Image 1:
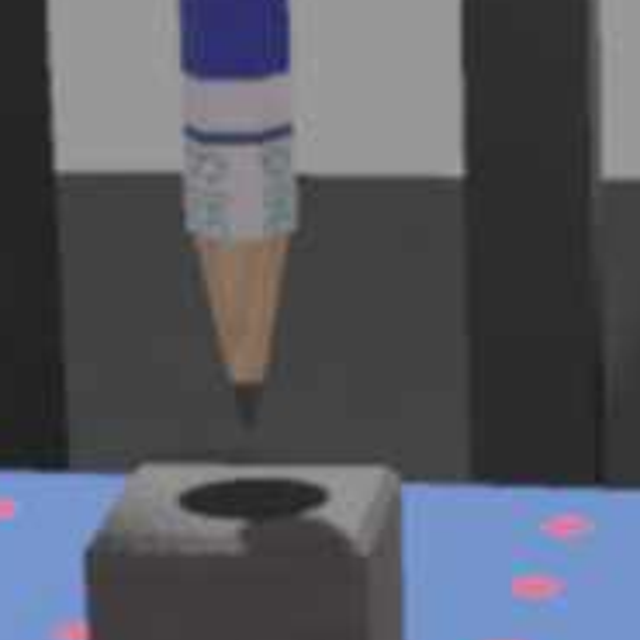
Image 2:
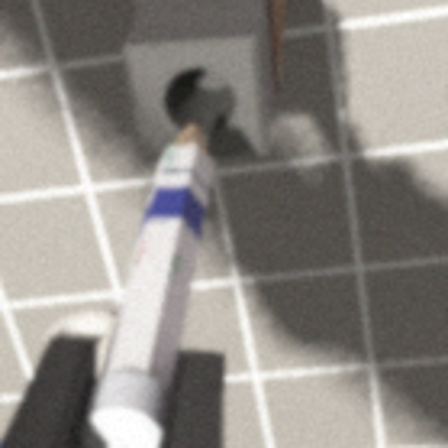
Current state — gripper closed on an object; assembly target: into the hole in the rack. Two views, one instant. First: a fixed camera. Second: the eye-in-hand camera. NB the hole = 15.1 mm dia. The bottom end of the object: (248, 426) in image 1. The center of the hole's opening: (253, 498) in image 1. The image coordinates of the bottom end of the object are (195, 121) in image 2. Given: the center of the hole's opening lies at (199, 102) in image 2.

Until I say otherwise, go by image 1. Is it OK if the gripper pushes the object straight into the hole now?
Yes. It's lined up and straight, so slide it straight in.
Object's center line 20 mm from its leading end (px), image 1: (241, 224)
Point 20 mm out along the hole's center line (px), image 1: (246, 298)
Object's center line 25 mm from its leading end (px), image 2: (182, 182)
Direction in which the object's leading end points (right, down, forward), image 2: [0.08, -0.56, 0.83]
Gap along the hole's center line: 7.5 mm
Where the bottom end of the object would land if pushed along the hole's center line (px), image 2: (199, 106)
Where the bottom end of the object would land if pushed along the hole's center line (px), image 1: (250, 501)
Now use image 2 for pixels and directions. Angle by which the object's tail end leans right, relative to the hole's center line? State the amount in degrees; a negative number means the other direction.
0
